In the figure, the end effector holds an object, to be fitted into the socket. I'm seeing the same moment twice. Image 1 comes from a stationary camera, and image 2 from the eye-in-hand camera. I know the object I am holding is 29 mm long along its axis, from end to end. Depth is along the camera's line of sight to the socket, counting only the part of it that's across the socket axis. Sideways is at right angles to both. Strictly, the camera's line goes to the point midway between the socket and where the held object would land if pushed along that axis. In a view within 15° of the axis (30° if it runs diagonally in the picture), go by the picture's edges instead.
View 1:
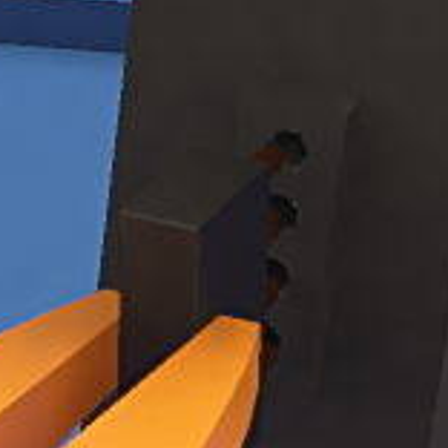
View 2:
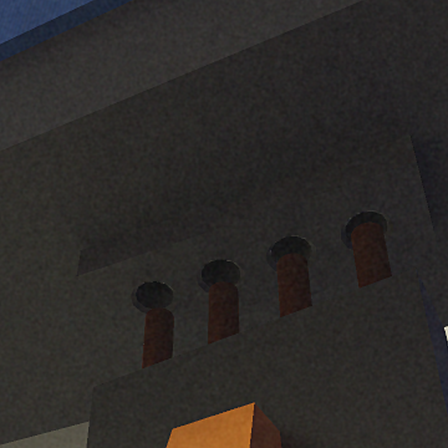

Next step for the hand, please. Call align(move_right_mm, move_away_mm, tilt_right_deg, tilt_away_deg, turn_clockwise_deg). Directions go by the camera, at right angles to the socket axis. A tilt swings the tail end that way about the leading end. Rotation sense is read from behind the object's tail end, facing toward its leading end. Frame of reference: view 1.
align(-0.4, 0.0, 1, -1, 6)
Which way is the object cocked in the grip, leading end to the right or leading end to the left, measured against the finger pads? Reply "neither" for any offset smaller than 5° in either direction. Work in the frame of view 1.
neither
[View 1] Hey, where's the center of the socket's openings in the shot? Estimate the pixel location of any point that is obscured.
[273, 246]
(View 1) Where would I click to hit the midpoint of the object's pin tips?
[268, 257]
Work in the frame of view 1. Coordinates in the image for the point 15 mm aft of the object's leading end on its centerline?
[212, 310]
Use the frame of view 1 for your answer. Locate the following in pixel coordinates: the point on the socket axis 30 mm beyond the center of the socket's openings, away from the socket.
[164, 357]
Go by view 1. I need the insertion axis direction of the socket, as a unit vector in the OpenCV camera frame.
[0.44, -0.34, 0.83]
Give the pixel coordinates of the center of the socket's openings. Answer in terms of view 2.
[255, 266]
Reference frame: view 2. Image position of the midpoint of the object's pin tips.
[257, 278]
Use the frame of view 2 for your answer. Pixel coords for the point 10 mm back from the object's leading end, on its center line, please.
[260, 352]
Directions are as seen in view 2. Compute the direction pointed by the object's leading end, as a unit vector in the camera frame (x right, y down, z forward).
[0.00, -0.82, 0.57]
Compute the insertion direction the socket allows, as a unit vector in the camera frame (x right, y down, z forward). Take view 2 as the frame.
[0.01, -0.81, 0.59]
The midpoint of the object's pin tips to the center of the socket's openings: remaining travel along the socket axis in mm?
2 mm
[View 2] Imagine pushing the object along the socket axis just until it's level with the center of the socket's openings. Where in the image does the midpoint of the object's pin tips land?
[256, 263]
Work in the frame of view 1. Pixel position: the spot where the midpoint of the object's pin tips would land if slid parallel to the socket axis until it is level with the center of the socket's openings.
[276, 249]
